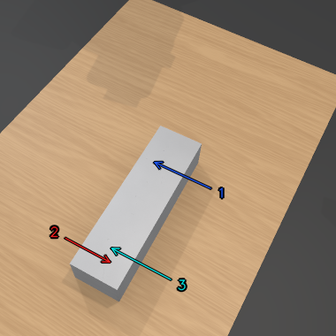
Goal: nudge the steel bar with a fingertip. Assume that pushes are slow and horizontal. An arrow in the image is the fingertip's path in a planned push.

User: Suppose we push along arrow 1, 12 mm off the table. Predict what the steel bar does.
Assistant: It slides, and turns counterclockwise by about 25° (seen from above).
